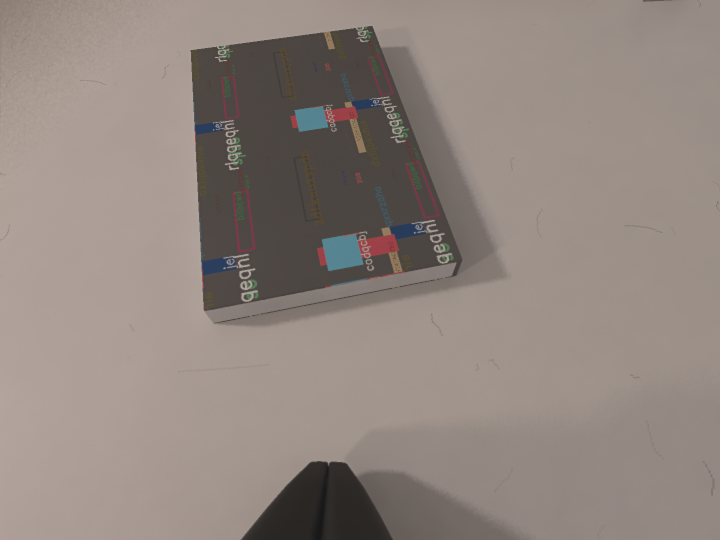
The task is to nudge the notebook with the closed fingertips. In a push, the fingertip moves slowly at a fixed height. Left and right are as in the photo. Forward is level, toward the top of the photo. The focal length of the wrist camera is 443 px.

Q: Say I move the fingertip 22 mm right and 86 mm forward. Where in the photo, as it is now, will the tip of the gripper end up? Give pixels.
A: (393, 230)

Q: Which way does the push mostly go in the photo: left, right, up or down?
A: up

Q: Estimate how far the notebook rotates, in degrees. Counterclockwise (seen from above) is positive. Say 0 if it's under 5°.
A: 9
